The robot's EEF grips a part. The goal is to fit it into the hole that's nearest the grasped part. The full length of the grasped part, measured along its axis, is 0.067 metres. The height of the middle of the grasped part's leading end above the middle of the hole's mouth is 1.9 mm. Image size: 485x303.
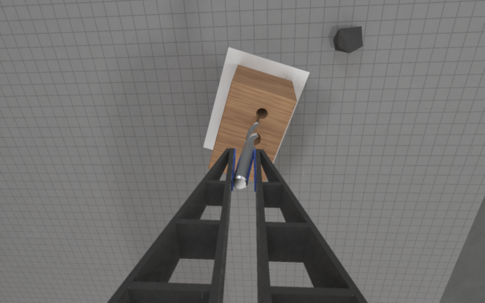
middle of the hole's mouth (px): [261, 113]
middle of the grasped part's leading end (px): [257, 119]
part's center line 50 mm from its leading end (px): [245, 161]
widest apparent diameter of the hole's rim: 11 px
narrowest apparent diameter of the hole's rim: 11 px
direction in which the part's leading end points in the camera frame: [0.14, -0.45, 0.88]
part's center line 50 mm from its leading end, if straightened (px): [253, 164]
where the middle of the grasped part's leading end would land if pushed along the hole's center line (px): [257, 117]
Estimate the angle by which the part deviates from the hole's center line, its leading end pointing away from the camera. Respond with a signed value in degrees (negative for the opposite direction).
1
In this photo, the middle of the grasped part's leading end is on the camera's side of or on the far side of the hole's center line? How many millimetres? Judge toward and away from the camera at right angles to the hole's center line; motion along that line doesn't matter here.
far side, 2.7 mm
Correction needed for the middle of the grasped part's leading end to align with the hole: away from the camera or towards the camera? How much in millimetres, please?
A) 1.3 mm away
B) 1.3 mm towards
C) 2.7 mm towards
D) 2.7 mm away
C
